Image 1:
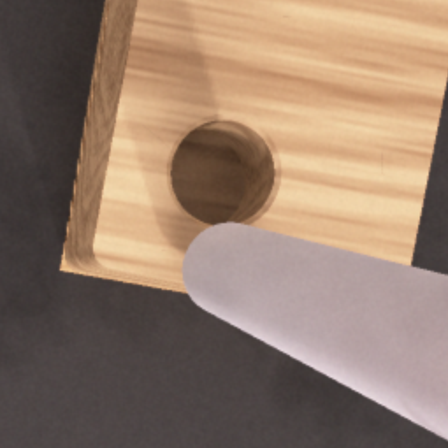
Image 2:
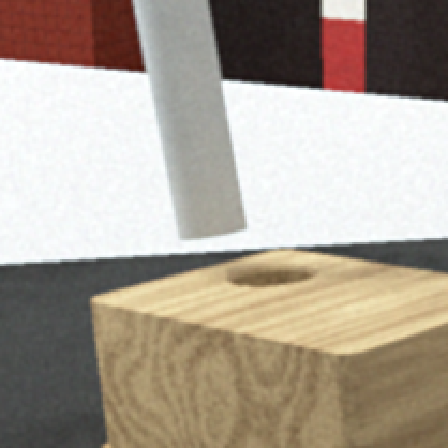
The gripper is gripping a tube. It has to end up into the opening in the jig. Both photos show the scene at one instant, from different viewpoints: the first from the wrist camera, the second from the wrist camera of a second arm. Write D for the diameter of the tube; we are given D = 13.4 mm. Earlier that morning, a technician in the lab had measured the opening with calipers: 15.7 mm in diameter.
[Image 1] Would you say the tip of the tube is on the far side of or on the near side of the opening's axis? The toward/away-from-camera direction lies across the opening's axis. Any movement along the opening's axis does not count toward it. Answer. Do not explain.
near side

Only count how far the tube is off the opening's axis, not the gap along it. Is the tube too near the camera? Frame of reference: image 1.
Yes

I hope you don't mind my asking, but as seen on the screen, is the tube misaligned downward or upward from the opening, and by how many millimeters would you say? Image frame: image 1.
Downward, 13.9 mm

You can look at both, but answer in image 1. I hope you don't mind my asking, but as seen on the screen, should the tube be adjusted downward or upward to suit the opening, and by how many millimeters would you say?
Upward, 13.9 mm

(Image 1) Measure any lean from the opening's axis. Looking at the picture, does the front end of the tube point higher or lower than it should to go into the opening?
higher

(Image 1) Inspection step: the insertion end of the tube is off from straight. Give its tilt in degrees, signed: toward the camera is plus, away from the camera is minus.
-2°

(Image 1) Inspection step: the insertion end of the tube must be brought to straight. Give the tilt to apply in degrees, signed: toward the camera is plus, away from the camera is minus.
2°
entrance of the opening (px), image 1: (224, 172)
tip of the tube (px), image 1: (228, 269)
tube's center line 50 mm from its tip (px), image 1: (342, 313)
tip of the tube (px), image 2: (213, 234)
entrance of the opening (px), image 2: (272, 275)
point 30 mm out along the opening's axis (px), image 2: (257, 113)
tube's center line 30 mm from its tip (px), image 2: (184, 75)
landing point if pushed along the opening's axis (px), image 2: (216, 268)
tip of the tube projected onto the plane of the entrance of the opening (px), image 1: (216, 270)
